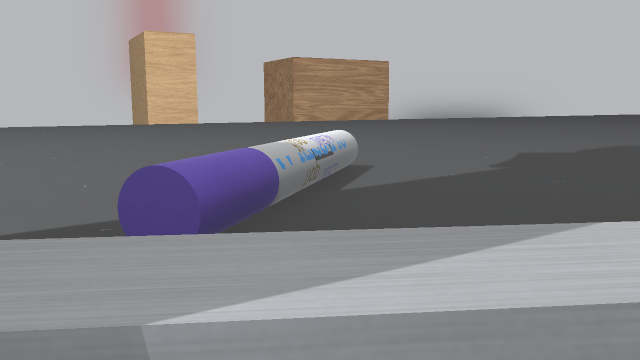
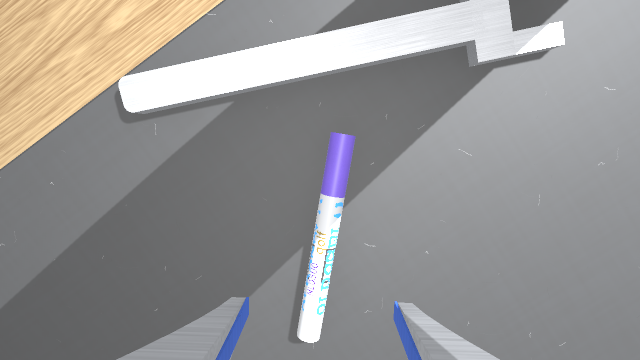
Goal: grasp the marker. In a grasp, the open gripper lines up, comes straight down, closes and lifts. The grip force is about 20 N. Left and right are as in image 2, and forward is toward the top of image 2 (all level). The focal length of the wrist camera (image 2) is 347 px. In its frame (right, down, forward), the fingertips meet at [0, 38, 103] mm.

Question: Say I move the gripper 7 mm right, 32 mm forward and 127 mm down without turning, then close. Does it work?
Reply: Yes
